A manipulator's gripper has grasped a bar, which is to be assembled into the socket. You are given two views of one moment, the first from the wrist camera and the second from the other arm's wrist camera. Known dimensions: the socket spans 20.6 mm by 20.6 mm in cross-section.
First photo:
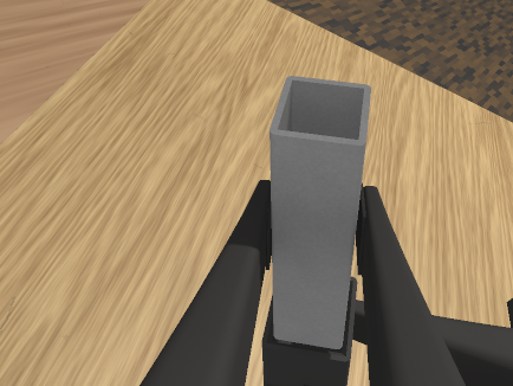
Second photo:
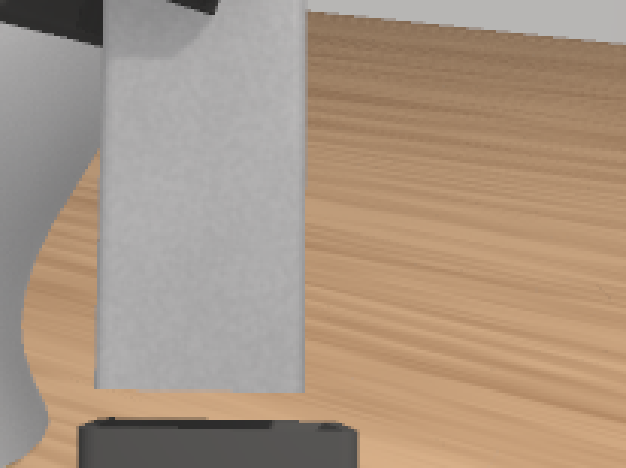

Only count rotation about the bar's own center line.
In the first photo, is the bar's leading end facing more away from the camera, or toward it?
away
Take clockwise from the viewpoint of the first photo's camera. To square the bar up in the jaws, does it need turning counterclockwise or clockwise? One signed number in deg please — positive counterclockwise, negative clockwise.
5.9
